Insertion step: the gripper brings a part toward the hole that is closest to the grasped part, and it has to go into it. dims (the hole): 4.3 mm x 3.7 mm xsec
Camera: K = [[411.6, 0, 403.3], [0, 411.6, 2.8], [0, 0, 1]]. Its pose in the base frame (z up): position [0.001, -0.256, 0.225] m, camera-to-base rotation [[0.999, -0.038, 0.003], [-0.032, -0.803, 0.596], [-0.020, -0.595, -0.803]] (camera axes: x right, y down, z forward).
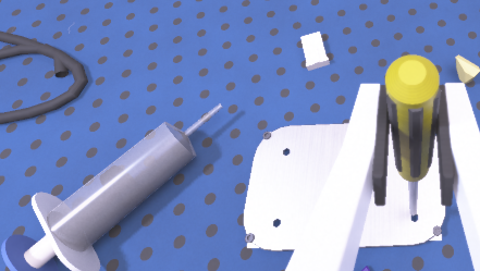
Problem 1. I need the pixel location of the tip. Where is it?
(413, 211)
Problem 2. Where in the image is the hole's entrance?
(414, 217)
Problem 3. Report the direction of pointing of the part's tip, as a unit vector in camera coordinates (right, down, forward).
[0.02, 0.60, 0.80]
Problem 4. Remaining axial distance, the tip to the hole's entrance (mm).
Can't tell exactly from nearly end-on: about 1 to 24 mm. A look from the side would help.
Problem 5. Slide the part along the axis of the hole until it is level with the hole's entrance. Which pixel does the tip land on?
(413, 214)
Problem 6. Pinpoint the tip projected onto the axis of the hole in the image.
(414, 215)
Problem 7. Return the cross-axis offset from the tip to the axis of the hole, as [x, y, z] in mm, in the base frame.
[0.5, -1.5, 0.0]
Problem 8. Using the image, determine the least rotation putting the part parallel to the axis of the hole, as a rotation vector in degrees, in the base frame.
[0, 0, 0]
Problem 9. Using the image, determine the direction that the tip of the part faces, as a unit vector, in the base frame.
[0.00, 0.00, -1.00]
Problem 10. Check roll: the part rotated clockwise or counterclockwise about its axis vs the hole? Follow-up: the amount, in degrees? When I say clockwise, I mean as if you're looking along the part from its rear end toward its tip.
Unclear from this view: probably between 22° clockwise and 11° counterclockwise. I'd look again from closer, or from another side.
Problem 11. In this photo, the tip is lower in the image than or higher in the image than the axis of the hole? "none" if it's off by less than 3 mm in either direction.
none
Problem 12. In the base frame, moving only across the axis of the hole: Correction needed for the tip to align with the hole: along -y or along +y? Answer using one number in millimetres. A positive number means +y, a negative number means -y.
-1.5
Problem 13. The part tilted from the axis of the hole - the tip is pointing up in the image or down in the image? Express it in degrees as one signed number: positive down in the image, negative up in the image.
0
